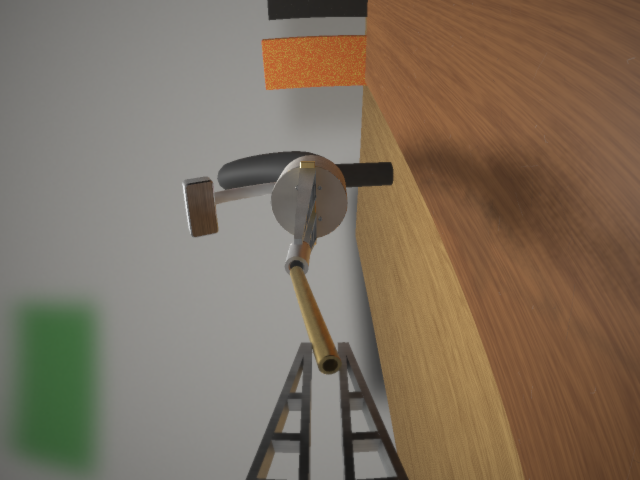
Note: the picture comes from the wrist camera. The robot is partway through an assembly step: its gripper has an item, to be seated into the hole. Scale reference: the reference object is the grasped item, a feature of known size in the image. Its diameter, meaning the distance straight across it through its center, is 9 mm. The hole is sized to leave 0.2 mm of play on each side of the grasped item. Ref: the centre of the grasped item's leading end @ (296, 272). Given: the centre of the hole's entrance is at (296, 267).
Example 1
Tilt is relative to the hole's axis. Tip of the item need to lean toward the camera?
Yes

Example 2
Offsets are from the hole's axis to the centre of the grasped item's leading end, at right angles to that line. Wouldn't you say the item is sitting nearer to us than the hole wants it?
Yes

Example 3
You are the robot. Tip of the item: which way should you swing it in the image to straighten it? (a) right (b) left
a

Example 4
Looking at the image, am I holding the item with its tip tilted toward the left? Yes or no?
Yes

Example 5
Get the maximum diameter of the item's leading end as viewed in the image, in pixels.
14 px

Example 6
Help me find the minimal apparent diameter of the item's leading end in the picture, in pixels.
13 px

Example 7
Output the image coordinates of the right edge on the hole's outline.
(303, 268)

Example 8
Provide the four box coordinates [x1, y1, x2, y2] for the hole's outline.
[289, 261, 303, 273]

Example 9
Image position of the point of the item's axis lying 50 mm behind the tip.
(307, 303)

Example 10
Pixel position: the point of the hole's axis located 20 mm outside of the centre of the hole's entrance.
(293, 282)

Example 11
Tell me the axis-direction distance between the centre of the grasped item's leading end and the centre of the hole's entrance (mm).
10.7 mm

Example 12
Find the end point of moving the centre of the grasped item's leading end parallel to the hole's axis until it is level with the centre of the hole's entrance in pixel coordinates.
(298, 265)
